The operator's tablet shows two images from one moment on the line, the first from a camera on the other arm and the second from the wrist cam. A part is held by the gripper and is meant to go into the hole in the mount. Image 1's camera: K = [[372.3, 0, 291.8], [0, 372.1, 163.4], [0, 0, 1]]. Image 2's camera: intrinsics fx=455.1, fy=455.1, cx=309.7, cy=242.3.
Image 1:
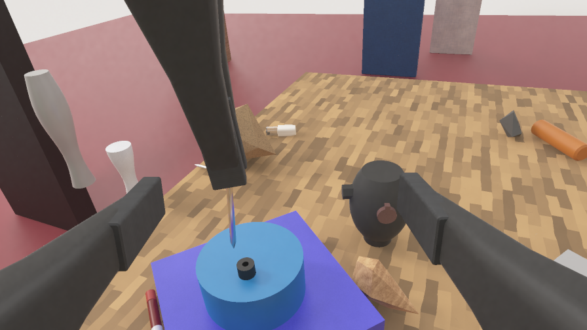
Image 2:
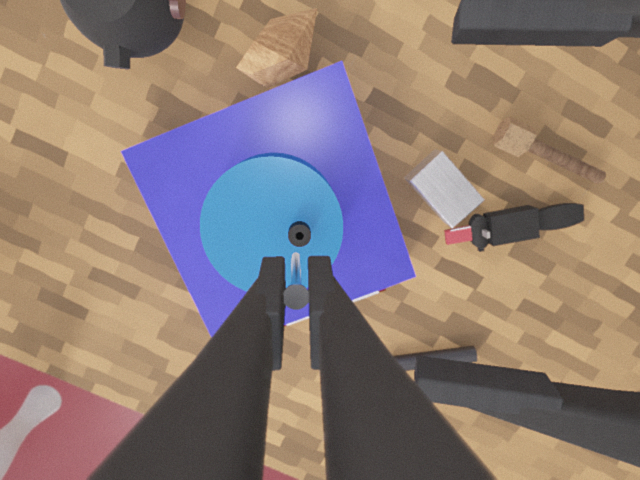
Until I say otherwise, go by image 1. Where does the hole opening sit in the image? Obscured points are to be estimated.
(245, 264)
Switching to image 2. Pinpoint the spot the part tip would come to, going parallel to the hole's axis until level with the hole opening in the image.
(296, 247)
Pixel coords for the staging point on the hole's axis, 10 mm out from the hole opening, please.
(299, 241)
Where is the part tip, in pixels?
(295, 254)
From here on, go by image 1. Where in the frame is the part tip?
(233, 248)
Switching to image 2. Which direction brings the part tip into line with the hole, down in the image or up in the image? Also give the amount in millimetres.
Up, 5 mm
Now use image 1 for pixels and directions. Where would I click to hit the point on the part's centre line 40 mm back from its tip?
(229, 190)
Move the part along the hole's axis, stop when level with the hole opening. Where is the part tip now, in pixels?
(236, 262)
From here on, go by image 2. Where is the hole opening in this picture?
(299, 236)
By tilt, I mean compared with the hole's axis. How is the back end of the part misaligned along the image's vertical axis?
Tilted up
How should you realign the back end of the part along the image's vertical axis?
Tilt it down
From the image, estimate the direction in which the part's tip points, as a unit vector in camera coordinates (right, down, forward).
[-0.03, -0.16, 0.99]
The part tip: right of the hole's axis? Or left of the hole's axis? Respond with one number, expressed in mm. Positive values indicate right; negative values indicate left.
-2
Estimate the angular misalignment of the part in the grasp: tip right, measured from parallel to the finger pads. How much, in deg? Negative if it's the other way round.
-0.8
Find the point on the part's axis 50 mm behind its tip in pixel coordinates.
(296, 283)
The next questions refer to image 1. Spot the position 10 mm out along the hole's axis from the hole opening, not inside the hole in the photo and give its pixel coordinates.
(243, 251)
